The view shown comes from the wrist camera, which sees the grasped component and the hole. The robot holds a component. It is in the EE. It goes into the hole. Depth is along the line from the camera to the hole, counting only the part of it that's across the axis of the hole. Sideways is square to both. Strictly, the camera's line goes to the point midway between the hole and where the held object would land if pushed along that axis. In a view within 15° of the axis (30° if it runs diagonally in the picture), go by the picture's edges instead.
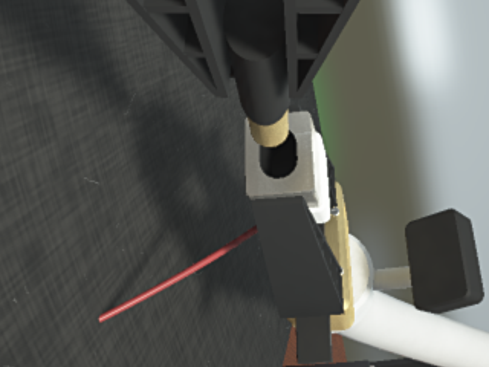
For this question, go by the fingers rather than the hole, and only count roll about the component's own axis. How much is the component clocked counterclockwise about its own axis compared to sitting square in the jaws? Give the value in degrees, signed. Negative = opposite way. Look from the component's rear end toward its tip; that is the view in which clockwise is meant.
4
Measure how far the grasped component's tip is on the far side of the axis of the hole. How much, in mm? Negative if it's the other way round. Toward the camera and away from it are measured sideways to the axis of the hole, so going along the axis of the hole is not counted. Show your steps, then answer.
Tip at [269, 121], hole at [278, 152]
Gap along the axis ≈ 20.2 mm
Pushed straight in, it lands at [279, 143]
Its miss has a component of 7.2 px farther from the camera
Scale that way ≈ 2.63 px/mm
Offset = 7.2 / 2.63 = 2.7 mm
So: 2.7
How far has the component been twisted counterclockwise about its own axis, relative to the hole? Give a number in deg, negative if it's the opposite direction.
1
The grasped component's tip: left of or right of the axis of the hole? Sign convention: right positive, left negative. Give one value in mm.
1.9
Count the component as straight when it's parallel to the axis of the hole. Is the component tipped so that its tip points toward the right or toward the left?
Its tip points toward the left.
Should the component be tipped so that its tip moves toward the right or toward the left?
Its tip should move toward the right.
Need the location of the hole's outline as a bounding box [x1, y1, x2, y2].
[260, 128, 296, 177]
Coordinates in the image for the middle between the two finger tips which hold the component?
[260, 65]
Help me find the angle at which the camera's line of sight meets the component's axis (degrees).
24°
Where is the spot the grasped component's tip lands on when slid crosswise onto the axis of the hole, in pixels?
[267, 131]
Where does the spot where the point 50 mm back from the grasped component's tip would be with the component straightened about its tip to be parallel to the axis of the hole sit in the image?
[230, 39]
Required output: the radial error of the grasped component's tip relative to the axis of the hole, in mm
3.3 mm
